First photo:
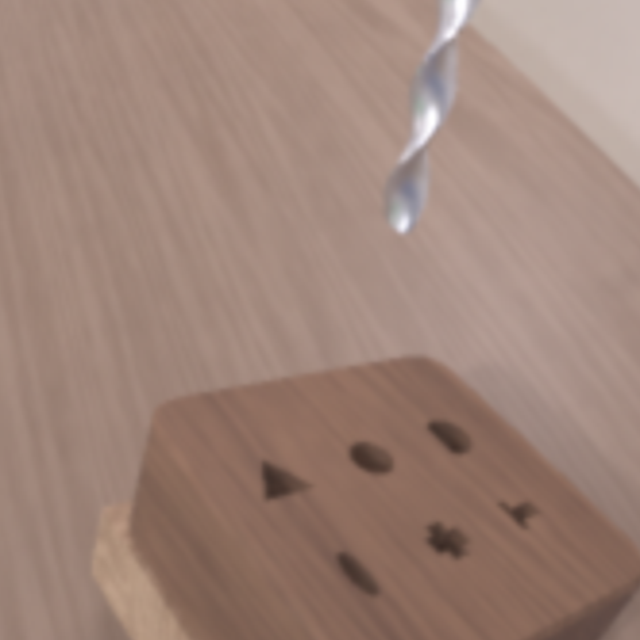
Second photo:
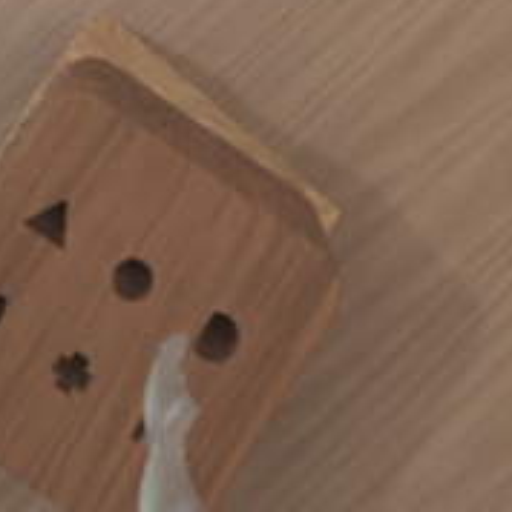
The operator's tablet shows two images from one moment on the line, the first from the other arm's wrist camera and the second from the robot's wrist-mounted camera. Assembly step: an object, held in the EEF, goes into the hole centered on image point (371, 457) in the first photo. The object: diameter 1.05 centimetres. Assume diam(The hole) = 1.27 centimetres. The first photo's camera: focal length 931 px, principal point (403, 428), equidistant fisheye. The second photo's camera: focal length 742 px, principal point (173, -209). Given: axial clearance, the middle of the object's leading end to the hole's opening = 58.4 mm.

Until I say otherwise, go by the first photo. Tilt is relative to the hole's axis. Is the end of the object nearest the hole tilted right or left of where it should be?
right
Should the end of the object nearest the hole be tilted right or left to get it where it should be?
left
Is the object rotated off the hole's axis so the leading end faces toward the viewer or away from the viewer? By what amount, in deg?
1° toward
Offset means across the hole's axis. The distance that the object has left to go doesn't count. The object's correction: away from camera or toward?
Toward the camera.
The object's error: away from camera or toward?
Away from the camera.
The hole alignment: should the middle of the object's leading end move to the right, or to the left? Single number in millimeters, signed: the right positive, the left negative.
+16.1
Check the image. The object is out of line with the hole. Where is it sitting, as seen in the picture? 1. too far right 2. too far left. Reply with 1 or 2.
2
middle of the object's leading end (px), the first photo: (397, 224)
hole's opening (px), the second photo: (132, 280)
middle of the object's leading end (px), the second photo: (170, 351)
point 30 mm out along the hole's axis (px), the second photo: (126, 347)
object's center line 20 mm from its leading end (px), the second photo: (170, 408)
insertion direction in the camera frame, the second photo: [0.00, 0.08, 1.00]
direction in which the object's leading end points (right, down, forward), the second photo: [-0.01, 0.19, 0.98]
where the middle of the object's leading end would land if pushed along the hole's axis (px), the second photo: (170, 219)
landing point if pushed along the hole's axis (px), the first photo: (325, 409)
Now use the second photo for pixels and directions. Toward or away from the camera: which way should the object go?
Away from the camera
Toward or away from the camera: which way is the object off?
Toward the camera
